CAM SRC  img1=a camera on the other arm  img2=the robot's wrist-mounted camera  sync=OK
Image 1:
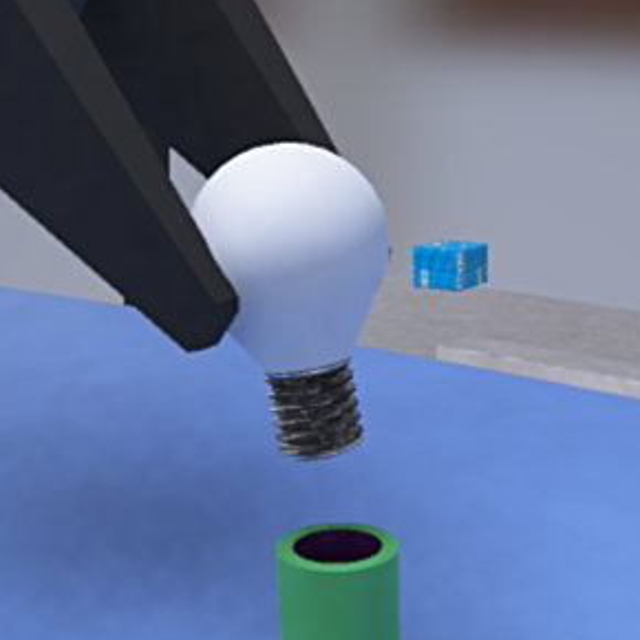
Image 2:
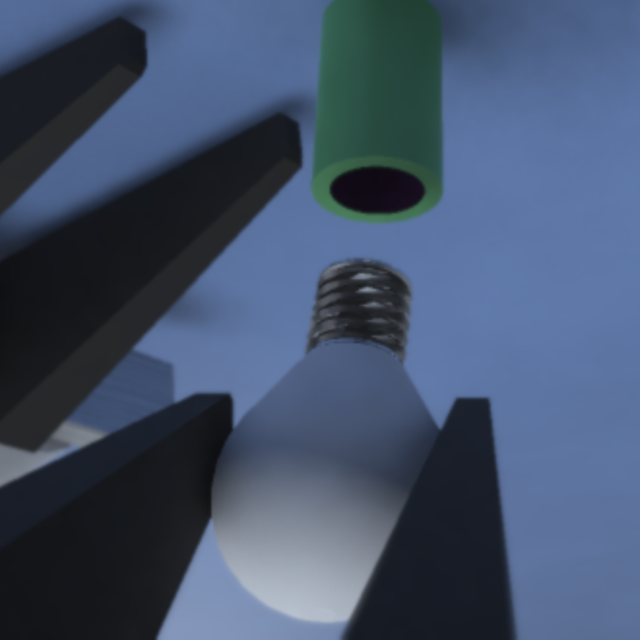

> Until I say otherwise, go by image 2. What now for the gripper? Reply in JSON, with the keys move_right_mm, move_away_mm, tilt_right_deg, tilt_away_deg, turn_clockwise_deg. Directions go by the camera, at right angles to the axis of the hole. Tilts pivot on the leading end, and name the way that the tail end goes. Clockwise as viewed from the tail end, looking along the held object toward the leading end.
{"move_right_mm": 1.1, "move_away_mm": 1.4, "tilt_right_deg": 5, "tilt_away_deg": 7, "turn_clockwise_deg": 0}
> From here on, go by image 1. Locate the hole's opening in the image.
[337, 545]
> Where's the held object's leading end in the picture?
[322, 447]
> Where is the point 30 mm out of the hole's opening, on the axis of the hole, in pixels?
[333, 331]
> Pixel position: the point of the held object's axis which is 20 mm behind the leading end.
[296, 300]
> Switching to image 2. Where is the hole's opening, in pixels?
[377, 191]
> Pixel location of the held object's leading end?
[365, 283]
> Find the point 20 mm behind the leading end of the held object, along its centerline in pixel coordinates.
[344, 431]
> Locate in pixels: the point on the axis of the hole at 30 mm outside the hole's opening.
[371, 410]
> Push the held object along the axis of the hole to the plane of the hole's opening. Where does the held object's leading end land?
[369, 185]
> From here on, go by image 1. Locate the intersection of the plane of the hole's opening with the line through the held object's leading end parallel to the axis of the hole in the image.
[324, 545]
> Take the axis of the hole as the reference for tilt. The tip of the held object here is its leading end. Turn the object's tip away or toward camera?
away
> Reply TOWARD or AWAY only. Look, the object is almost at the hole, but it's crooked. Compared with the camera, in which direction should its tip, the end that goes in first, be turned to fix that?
AWAY
